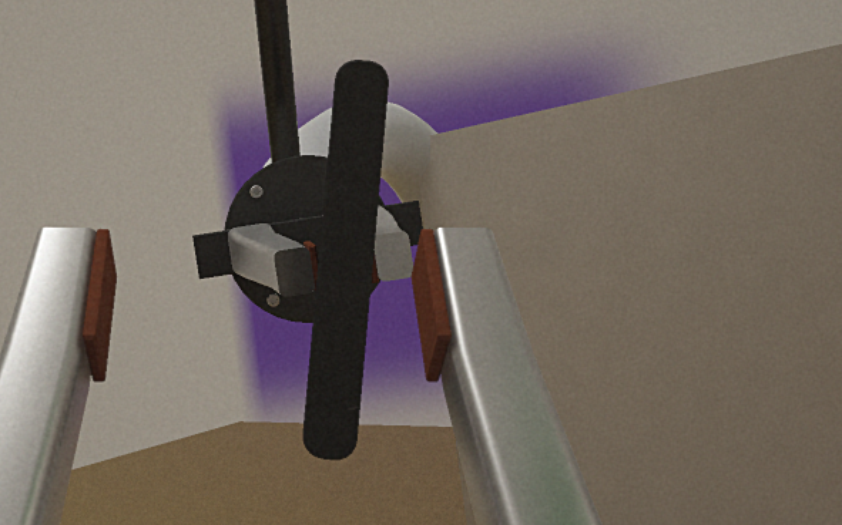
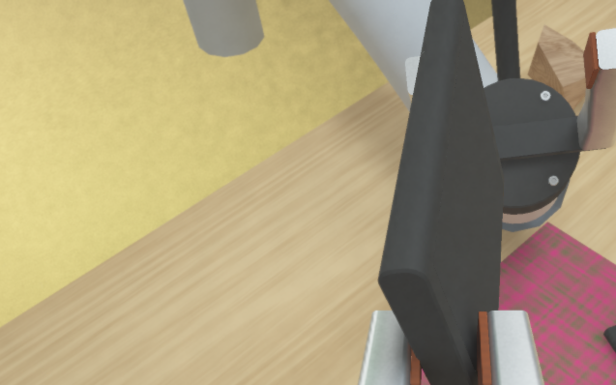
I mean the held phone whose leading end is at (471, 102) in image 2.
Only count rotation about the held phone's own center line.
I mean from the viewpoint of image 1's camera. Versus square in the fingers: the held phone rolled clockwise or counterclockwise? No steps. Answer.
Clockwise
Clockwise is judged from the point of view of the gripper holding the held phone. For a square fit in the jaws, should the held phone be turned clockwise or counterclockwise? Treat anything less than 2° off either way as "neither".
Clockwise
